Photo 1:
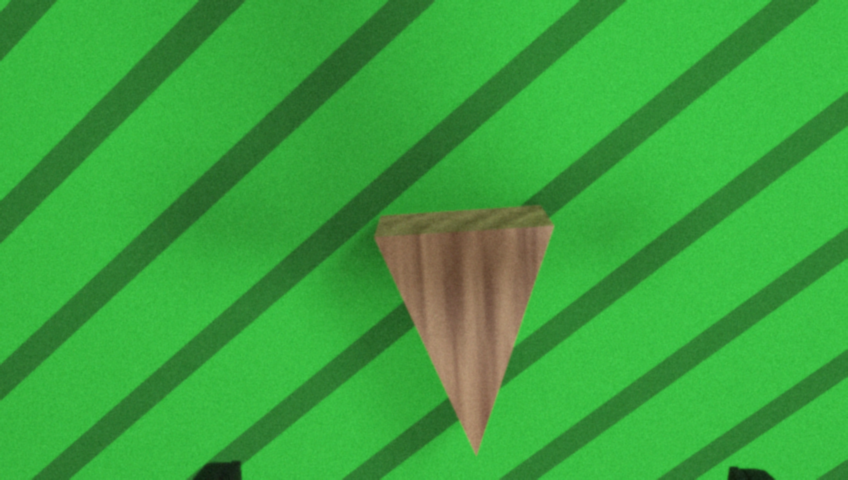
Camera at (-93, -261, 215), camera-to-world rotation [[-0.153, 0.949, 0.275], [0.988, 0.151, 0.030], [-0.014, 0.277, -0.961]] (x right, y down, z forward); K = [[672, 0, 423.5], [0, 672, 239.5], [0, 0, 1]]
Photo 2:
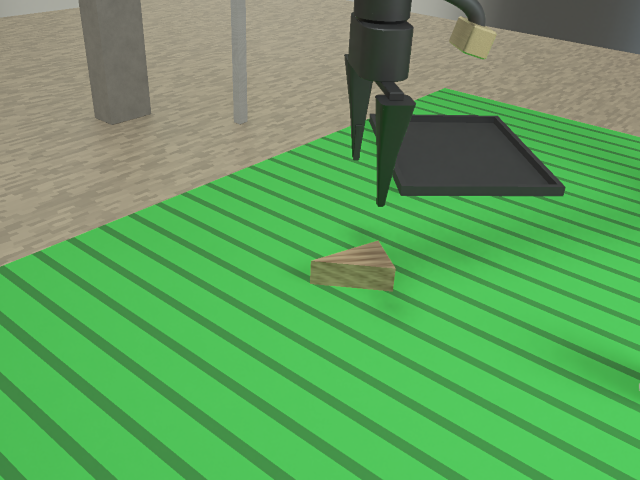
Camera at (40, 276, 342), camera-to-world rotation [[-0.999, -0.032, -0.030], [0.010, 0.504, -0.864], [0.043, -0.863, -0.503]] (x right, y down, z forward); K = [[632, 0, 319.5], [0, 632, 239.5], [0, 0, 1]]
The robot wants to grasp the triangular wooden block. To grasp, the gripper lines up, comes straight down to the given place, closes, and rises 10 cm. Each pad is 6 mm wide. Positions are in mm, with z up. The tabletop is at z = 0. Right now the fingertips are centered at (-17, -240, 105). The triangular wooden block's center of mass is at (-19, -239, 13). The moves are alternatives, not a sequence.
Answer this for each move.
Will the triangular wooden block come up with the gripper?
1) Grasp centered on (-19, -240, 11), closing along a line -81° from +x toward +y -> Yes
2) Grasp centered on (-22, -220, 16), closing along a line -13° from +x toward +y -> No
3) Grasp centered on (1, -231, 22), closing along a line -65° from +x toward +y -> Yes
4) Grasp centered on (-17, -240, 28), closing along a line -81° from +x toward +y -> No
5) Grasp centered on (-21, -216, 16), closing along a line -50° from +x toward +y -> Yes
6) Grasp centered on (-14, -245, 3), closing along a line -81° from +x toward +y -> Yes
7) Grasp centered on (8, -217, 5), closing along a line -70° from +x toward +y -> Yes
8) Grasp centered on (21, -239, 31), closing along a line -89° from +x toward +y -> No
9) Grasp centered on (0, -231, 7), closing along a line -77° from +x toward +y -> Yes
